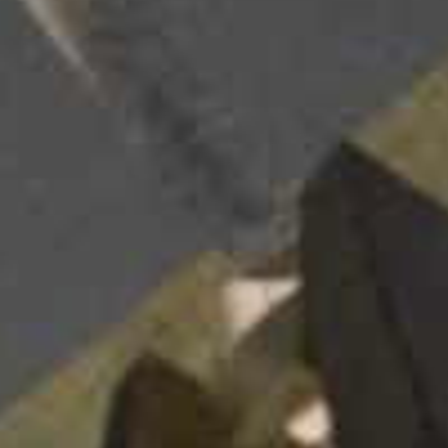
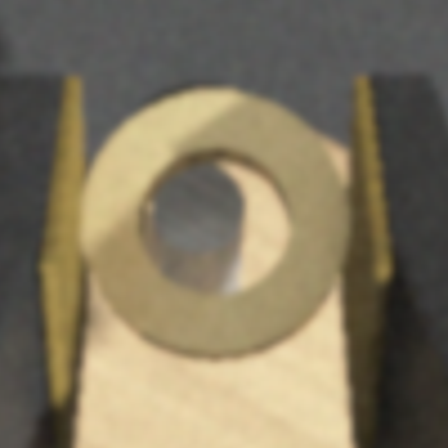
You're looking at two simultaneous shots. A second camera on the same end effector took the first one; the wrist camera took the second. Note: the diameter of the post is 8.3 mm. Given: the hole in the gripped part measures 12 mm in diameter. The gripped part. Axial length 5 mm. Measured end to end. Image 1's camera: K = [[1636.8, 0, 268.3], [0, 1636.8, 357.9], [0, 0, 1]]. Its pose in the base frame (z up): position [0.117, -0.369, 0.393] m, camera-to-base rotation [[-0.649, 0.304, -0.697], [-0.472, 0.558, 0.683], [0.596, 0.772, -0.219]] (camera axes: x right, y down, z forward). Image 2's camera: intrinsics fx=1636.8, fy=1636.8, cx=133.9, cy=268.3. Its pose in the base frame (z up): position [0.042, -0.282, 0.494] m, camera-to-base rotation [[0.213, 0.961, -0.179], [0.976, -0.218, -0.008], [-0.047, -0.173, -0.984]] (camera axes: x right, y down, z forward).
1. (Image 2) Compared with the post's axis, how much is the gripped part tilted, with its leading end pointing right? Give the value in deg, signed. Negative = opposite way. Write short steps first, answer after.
Leading end at (215, 234)
10 mm back along its center line: (212, 205)
If it were straight, that would be at (215, 208)
The difference has a component of 3.4 px left
At about 13.17 px/mm, that's 3.4 / 13.17 = 0.3 mm
Its back end leans asin(0.3 / 10) = 2° that way, so its leading end points right
Answer: 2
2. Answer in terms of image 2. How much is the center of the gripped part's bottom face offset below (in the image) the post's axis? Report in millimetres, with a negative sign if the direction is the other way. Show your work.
Leading end at (215, 234), post at (199, 207)
Gap along the axis ≈ 8.4 mm
Pushed straight on, it lands at (215, 252)
Its miss has a component of 45.8 px down in the image
Scale that way ≈ 11.24 px/mm
Offset = 45.8 / 11.24 = 4.1 mm
Answer: 4.1
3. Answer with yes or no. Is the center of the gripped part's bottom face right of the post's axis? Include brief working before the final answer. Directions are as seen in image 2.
Leading end at (215, 234), post at (199, 207)
Gap along the axis ≈ 8.4 mm
Pushed straight on, it lands at (215, 252)
Its miss has a component of 15.9 px right
Scale that way ≈ 11.47 px/mm
Offset = 15.9 / 11.47 = 1.4 mm
Answer: Yes
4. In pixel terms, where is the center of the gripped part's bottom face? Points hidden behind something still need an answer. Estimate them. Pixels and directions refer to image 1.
(290, 325)
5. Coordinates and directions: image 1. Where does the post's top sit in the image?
(267, 235)
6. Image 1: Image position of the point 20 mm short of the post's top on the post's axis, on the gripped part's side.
(406, 411)
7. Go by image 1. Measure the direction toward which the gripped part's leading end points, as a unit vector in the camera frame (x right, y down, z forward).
[-0.62, -0.75, 0.21]
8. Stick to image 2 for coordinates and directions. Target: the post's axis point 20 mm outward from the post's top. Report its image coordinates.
(197, 151)
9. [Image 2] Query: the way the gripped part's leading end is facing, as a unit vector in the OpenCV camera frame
[0.07, 0.20, 0.98]
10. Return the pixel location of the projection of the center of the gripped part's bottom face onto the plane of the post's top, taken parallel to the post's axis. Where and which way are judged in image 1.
(232, 251)
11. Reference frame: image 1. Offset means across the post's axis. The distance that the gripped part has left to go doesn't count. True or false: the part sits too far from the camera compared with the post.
False
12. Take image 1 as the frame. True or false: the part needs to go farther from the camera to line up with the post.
True
